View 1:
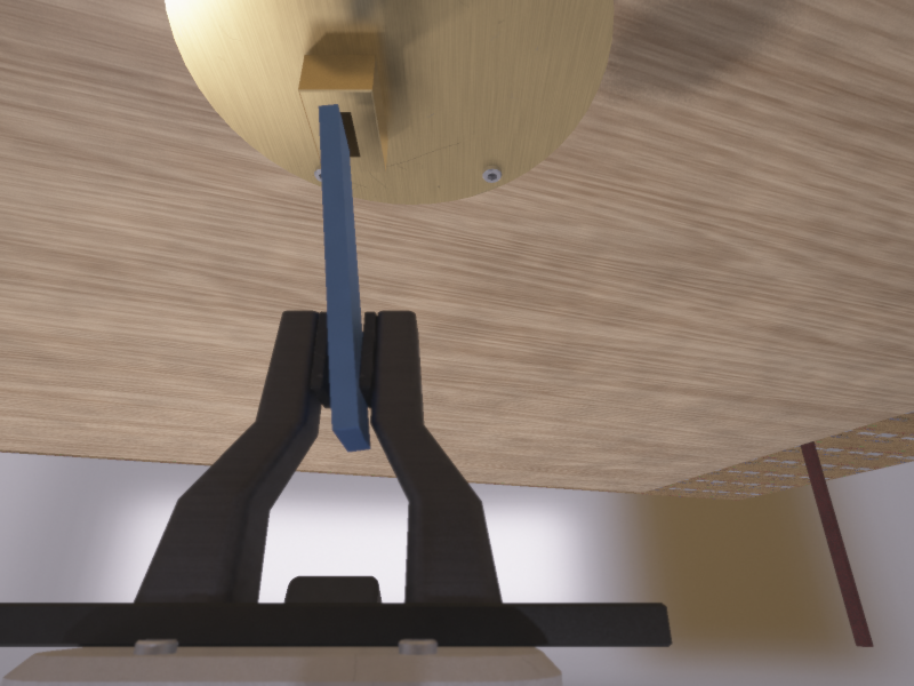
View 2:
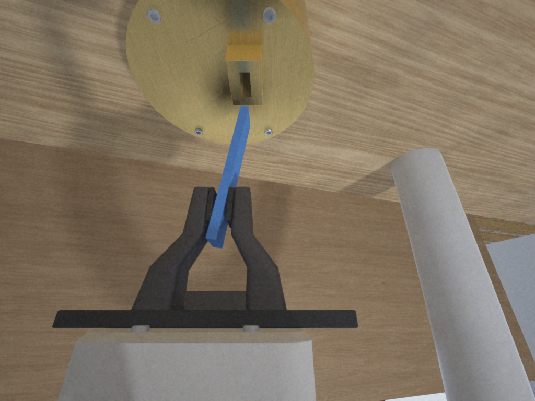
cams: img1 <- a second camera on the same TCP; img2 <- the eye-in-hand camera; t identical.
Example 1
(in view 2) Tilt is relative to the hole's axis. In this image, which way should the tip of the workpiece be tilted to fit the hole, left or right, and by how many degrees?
Left, 7.9 degrees
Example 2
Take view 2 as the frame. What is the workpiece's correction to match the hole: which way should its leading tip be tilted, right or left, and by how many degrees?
Left, 7.9 degrees
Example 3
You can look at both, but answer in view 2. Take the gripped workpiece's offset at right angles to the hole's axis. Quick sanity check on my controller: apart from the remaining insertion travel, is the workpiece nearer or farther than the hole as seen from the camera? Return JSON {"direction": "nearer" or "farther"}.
{"direction": "farther"}
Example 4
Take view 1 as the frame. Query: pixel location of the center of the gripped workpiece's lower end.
[334, 129]
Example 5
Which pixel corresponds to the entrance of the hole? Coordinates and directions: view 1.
[345, 135]
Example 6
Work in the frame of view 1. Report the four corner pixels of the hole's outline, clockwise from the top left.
[329, 111], [350, 111], [360, 157], [340, 157]
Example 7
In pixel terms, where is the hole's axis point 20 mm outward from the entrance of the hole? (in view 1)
[338, 190]
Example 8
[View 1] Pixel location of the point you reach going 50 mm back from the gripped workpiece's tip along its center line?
[344, 299]
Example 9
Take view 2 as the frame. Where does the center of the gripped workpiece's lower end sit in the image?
[245, 115]
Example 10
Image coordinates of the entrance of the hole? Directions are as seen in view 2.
[245, 85]
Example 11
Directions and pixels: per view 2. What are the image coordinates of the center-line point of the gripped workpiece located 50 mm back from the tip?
[228, 185]
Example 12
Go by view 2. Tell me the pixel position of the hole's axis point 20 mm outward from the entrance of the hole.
[244, 110]
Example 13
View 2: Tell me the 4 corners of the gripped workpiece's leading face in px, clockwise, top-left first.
[240, 105], [248, 106], [250, 125], [243, 124]
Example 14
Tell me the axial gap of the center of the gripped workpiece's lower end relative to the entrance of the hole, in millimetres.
11 mm
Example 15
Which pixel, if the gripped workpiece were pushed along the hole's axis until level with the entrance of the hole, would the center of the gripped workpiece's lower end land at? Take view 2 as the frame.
[246, 102]
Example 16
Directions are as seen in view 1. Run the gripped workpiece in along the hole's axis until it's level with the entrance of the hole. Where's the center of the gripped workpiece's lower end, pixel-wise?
[338, 98]
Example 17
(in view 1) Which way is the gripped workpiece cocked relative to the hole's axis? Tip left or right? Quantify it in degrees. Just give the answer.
Left, 7.7°
